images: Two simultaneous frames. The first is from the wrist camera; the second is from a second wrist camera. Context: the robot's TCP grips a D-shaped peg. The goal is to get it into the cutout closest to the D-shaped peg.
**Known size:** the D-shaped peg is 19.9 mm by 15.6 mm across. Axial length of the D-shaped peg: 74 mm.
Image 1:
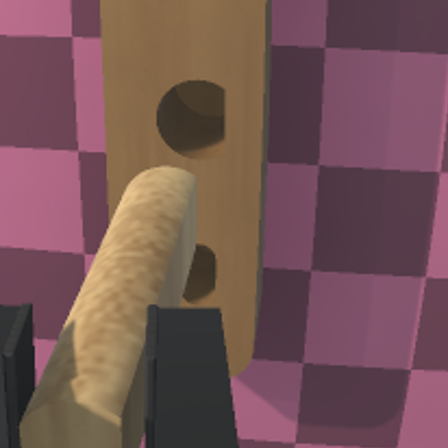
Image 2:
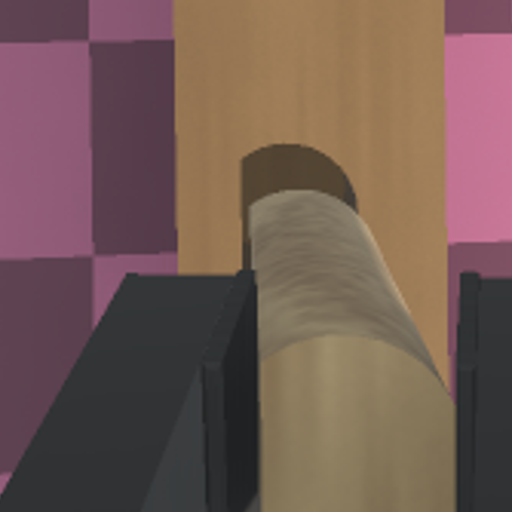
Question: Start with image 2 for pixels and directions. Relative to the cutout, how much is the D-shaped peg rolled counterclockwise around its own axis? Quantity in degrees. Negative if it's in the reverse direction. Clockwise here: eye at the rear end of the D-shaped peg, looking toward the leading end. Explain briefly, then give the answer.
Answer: Across its leading end, its midline runs from (233, 273) to (362, 268)
Matched to the cutout, that would run from (233, 273) to (362, 268)
So it's rolled about 0°
Answer: 0

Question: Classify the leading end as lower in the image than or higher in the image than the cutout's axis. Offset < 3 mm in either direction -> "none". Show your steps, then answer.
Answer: Leading end at (298, 271), cutout at (285, 215)
Gap along the axis ≈ 46.4 mm
Pushed straight in, it lands at (285, 209)
Its miss has a component of 6.1 px toward the top of the picture
Scale that way ≈ 6.65 px/mm
Offset = 6.1 / 6.65 = 0.9 mm
Answer: none

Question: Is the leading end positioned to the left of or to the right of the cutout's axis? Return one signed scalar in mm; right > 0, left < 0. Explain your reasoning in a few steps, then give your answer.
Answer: Leading end at (298, 271), cutout at (285, 215)
Gap along the axis ≈ 46.4 mm
Pushed straight in, it lands at (285, 209)
Its miss has a component of 0.3 px left
Scale that way ≈ 6.71 px/mm
Offset = 0.3 / 6.71 = 0.0 mm
Answer: 0.0
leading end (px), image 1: (169, 210)
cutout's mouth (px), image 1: (198, 120)
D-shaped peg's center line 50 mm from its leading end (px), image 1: (118, 354)
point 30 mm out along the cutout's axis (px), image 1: (180, 171)
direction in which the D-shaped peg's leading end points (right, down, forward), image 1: [0.19, -0.40, 0.90]
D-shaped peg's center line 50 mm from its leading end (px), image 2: (320, 380)
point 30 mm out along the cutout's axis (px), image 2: (293, 253)
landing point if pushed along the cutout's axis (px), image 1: (198, 123)

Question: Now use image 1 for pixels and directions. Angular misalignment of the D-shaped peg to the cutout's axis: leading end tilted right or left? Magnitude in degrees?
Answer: 0 degrees
